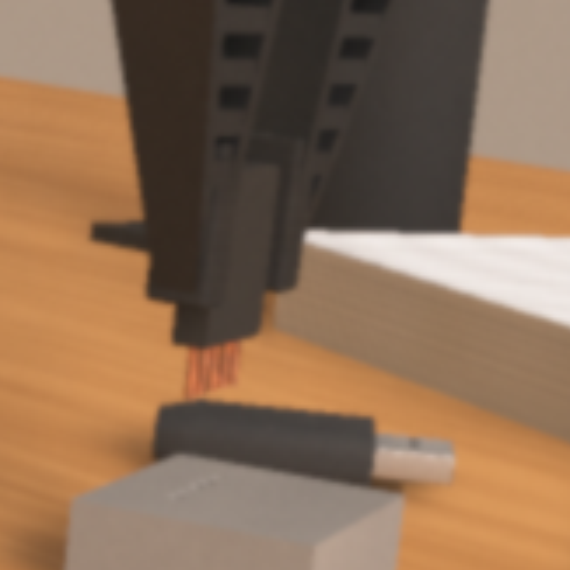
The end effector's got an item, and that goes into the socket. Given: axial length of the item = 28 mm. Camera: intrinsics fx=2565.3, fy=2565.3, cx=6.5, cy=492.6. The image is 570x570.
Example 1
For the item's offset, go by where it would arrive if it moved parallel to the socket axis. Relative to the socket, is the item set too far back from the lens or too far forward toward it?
Too far forward toward the lens, 7 mm.
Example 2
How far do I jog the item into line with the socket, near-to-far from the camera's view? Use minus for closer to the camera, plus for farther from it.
+7 mm
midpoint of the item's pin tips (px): (210, 391)
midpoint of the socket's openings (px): (196, 487)
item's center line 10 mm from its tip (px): (219, 310)
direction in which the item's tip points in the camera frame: [-0.09, 0.97, 0.21]
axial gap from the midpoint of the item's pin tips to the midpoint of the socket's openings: 14 mm
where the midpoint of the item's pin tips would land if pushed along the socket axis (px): (199, 500)
